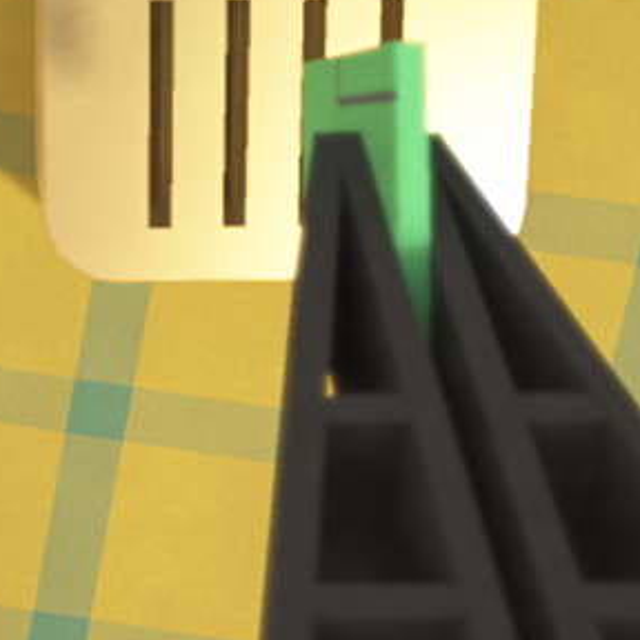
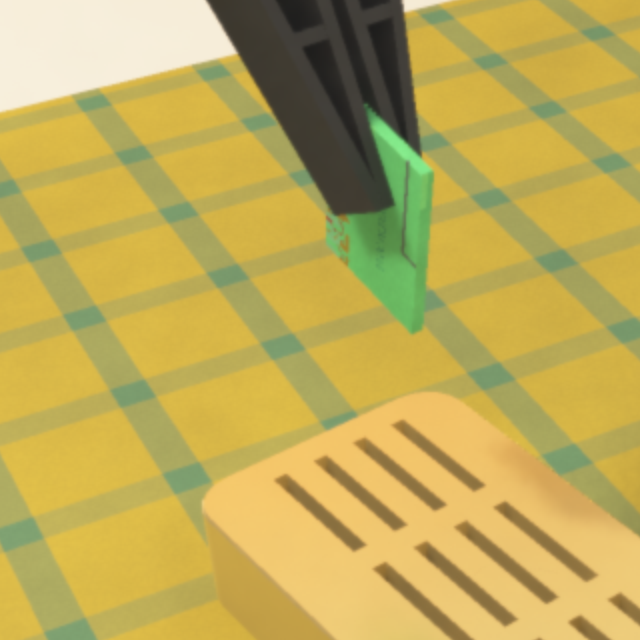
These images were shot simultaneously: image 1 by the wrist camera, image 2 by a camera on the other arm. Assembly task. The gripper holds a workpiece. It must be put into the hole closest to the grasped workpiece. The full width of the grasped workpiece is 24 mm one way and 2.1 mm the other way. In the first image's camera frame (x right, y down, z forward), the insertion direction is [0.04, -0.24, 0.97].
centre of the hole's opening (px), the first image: (236, 114)
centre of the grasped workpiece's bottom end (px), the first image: (315, 207)
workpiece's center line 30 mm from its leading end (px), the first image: (405, 223)
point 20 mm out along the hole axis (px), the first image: (267, 159)
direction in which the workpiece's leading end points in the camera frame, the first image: [0.04, -0.01, 1.00]
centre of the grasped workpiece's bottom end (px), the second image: (373, 287)
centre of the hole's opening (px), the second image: (399, 473)
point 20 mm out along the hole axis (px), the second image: (388, 375)
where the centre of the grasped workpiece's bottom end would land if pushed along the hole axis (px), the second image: (393, 476)
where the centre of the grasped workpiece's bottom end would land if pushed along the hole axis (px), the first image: (247, 113)
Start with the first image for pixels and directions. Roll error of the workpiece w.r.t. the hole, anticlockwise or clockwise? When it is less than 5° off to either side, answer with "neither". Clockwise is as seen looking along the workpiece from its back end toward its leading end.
neither
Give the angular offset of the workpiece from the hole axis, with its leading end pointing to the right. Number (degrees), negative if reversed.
0
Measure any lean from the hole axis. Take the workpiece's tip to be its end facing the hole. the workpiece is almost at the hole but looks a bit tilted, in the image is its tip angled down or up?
its tip is angled down.
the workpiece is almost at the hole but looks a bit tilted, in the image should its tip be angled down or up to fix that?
its tip should be angled up.
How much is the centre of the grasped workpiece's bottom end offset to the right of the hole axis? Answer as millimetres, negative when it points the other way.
1.2
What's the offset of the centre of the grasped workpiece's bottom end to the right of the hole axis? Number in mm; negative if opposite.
1.2
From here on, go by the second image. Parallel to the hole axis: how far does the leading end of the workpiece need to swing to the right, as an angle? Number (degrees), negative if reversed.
6
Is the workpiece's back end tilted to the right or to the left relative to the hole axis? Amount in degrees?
right, 6°
